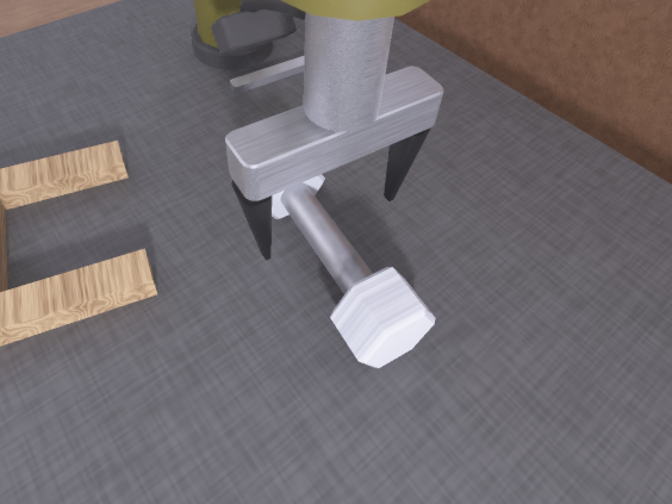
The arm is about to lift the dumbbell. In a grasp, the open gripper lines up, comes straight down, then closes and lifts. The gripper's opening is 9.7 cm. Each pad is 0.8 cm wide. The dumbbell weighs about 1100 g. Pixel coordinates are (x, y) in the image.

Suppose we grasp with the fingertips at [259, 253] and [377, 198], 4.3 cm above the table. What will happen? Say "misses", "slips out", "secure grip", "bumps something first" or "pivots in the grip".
misses
